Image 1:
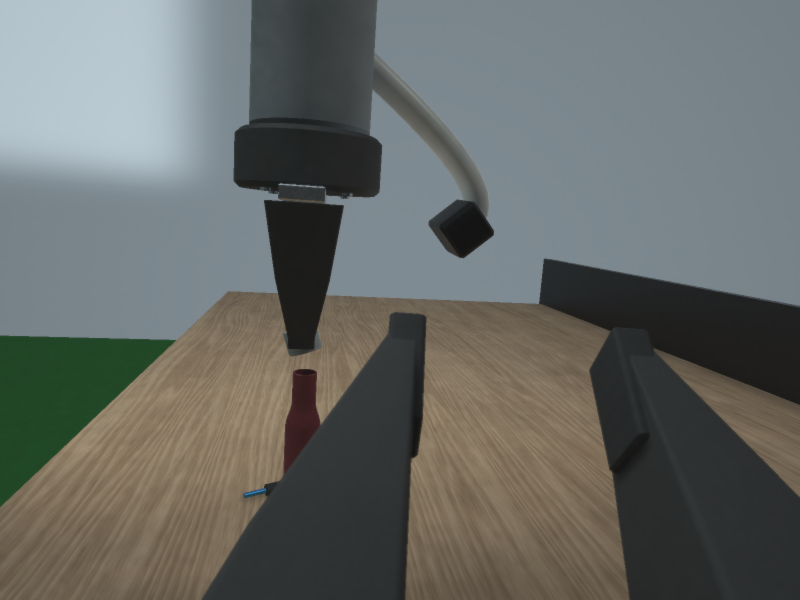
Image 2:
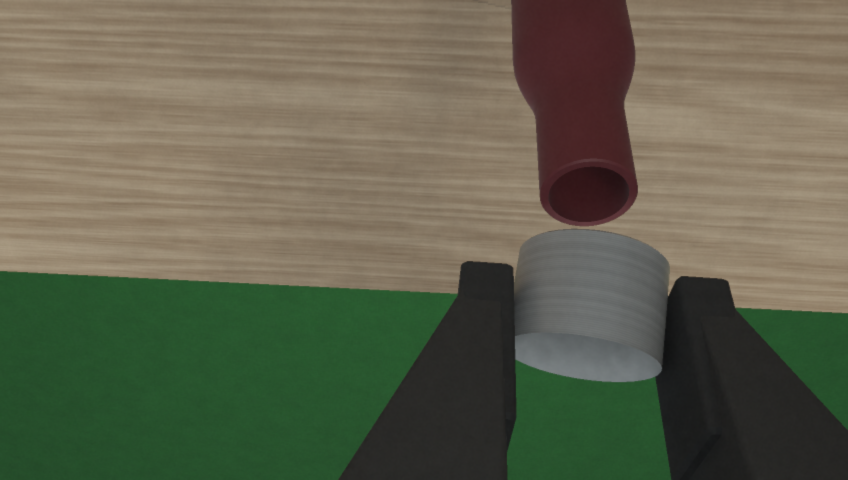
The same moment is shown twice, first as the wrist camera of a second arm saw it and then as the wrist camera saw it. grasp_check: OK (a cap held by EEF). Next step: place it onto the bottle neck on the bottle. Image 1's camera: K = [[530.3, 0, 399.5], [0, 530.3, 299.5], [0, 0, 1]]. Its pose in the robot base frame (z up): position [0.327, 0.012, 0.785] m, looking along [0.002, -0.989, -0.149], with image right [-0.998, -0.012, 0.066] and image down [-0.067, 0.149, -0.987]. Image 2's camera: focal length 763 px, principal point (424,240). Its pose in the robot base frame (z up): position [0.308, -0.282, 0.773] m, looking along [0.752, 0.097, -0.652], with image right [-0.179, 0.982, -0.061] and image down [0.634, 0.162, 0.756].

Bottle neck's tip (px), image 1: (305,372)
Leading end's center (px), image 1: (305,351)
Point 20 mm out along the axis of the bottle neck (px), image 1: (306,334)
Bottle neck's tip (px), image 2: (588,195)
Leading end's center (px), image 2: (593,260)
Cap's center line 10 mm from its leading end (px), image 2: (583,340)
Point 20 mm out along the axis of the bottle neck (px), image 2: (602,324)
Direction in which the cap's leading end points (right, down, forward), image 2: [0.20, -0.90, 0.38]
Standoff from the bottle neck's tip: 10.8 mm
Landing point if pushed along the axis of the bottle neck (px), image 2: (586,195)
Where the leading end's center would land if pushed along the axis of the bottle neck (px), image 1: (305,371)

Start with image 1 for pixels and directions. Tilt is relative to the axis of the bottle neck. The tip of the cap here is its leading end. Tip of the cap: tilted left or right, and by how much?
Right by 17°

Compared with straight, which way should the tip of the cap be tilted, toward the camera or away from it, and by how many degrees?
Away from the camera, 8°

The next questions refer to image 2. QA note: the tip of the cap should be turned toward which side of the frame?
Left
